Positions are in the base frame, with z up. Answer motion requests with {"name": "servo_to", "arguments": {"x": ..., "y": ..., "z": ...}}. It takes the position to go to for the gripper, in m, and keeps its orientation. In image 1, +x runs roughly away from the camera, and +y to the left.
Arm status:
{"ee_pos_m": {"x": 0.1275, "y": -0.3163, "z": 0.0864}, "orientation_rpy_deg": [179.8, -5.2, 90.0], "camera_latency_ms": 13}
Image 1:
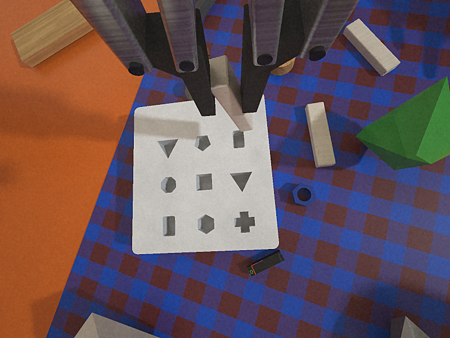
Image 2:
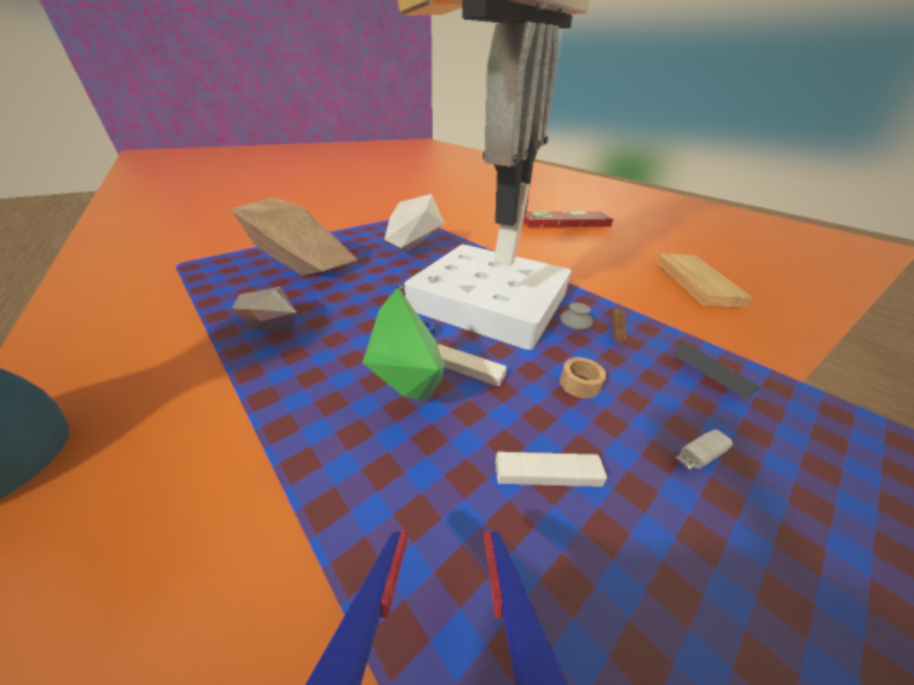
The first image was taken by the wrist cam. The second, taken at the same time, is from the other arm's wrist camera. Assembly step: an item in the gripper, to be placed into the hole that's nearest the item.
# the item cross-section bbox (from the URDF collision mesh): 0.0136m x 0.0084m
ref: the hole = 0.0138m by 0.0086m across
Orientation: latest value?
[179.8, -5.2, 90.0]

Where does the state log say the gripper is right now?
{"x": 0.1275, "y": -0.3163, "z": 0.0864}

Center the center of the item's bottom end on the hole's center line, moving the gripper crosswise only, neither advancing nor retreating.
{"name": "servo_to", "arguments": {"x": 0.1270, "y": -0.3090, "z": 0.0864}}
